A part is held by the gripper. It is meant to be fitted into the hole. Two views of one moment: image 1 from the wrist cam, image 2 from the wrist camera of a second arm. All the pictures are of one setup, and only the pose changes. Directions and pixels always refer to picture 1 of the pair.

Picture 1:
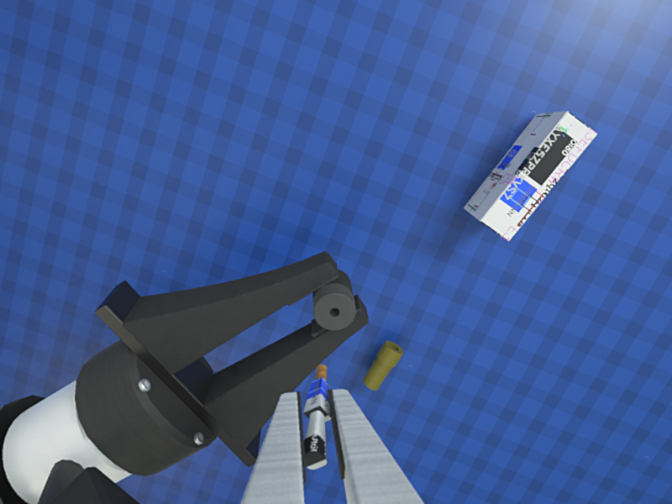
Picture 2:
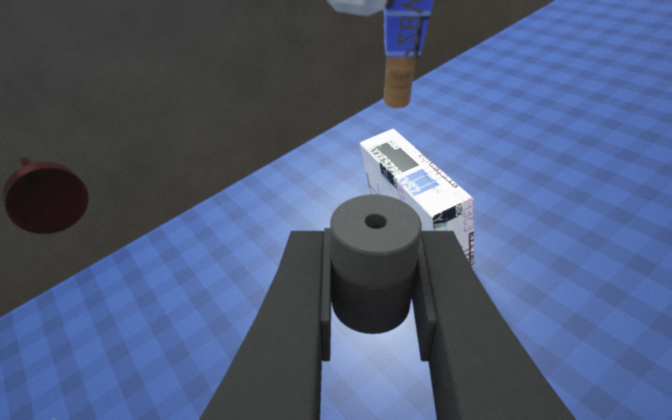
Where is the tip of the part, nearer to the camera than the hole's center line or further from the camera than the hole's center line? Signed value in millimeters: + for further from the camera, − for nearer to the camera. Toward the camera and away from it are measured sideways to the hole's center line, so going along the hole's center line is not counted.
4.6
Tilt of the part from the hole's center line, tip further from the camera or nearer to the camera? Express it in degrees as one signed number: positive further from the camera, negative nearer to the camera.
-3
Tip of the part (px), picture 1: [321, 368]
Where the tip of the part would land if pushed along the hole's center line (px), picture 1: [319, 323]

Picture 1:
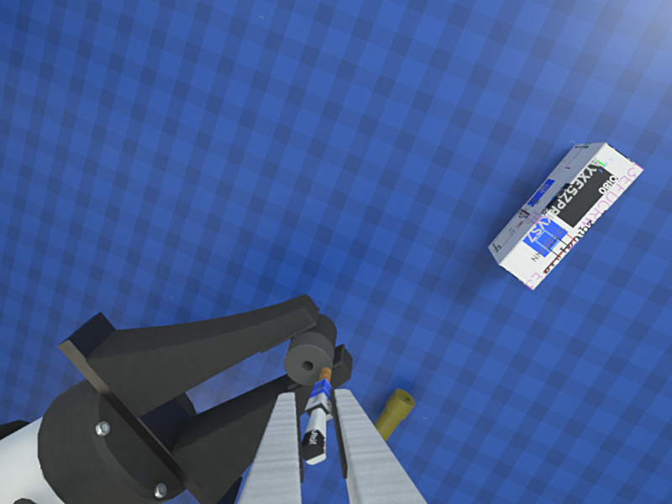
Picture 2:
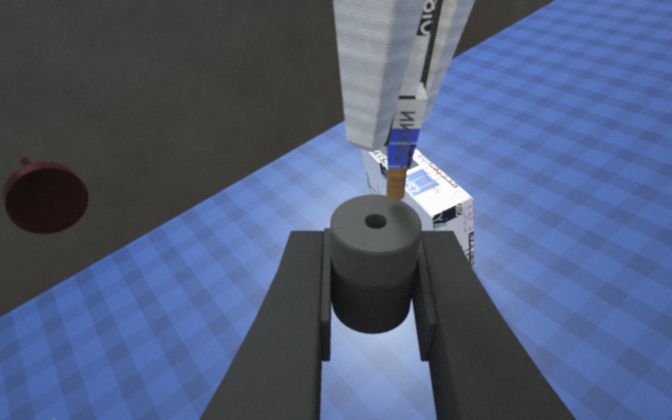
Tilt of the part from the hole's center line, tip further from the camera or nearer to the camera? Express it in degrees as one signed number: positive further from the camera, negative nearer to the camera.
0
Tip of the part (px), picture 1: [326, 371]
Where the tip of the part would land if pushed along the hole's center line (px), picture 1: [326, 368]

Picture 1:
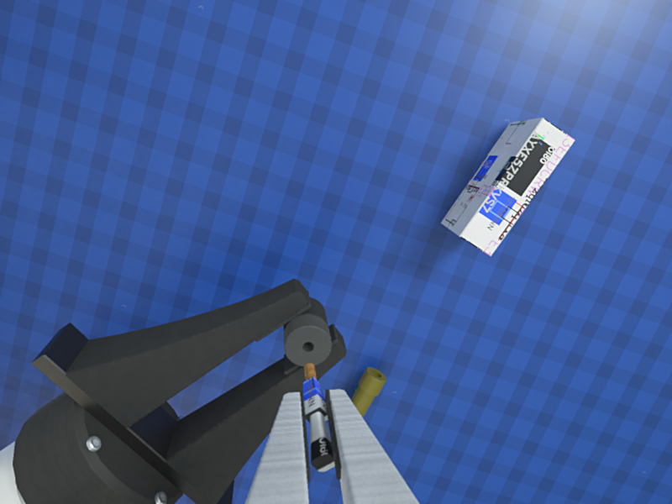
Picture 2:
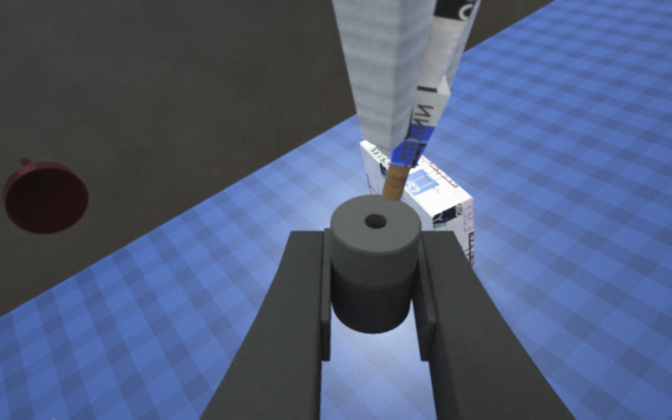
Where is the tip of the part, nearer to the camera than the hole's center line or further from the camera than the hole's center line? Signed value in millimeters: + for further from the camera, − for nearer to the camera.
2.9
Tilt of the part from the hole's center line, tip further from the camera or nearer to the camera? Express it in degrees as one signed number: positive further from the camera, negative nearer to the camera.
-9
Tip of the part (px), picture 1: [309, 366]
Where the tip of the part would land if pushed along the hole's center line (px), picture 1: [307, 354]

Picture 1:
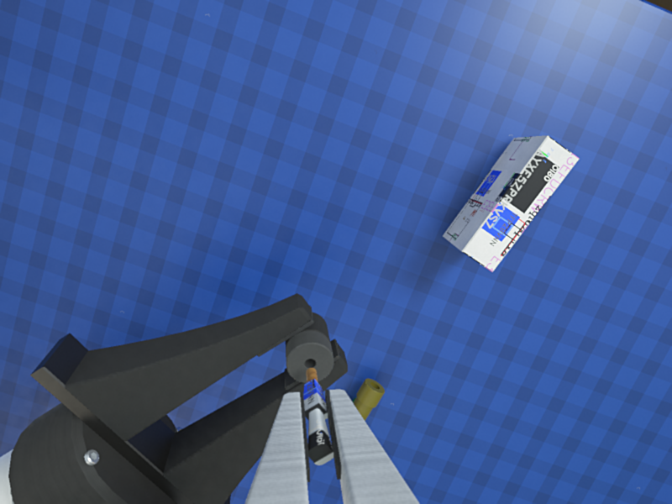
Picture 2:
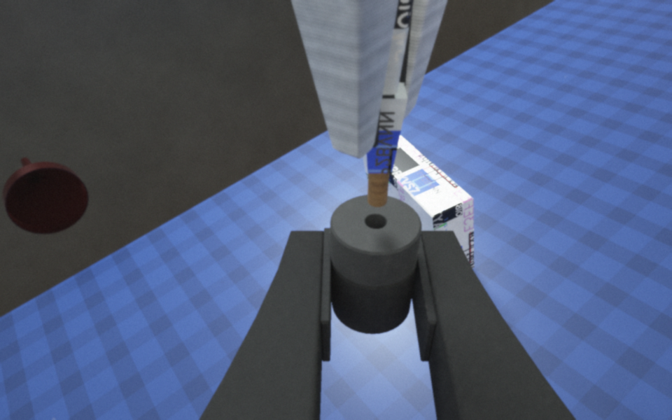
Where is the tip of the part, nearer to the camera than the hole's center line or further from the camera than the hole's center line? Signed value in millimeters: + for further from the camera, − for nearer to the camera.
0.0
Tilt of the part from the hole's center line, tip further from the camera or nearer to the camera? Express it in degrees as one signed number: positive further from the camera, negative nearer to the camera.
0
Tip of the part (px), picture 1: [311, 371]
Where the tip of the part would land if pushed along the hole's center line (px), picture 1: [310, 363]

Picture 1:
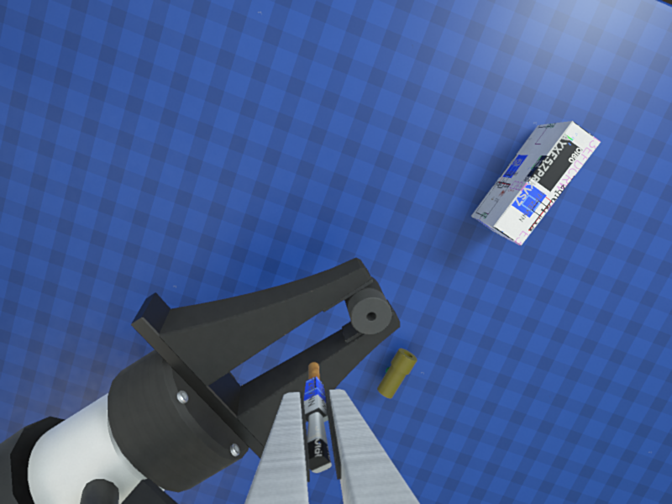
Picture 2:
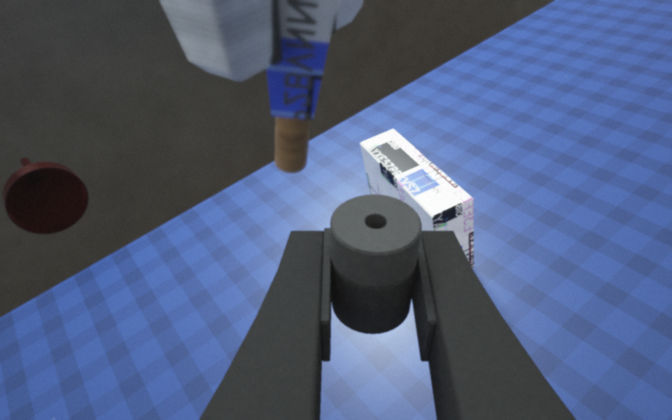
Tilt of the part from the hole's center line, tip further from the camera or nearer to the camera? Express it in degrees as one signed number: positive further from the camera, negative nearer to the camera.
-9
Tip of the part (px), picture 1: [313, 366]
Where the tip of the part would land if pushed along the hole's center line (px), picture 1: [308, 324]
